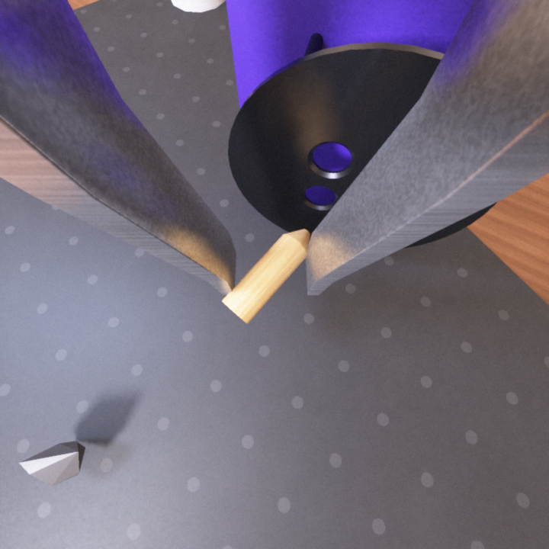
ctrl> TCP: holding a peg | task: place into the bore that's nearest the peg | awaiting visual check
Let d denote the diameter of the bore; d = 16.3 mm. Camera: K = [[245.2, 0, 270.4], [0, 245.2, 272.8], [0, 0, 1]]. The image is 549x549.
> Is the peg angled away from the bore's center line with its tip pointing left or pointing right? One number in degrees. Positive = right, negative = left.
25
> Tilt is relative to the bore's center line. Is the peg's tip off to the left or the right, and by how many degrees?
The right, 25°
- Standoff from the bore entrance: 0.020 m
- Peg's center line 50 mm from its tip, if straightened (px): (279, 330)
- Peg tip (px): (306, 232)
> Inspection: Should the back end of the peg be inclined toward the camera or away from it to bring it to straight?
The back end should be inclined 2° toward the camera.
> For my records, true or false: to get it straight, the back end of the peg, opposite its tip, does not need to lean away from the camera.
True
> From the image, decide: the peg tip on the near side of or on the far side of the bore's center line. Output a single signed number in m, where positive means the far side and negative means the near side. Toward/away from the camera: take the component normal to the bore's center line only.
0.001
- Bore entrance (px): (319, 198)
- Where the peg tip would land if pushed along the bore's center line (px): (315, 199)
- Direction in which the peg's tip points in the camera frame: [0.66, -0.73, 0.19]
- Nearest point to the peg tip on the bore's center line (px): (310, 232)
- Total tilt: 25 degrees
